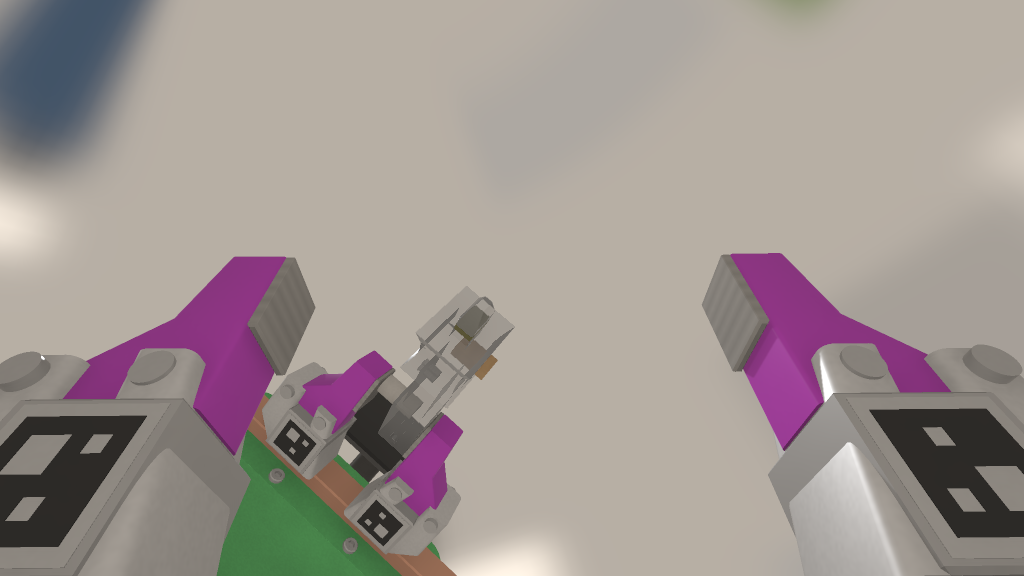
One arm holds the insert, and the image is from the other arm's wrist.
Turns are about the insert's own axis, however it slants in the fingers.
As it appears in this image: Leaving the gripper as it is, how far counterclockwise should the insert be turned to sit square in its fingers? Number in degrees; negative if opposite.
-0.3

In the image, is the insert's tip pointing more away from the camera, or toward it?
toward
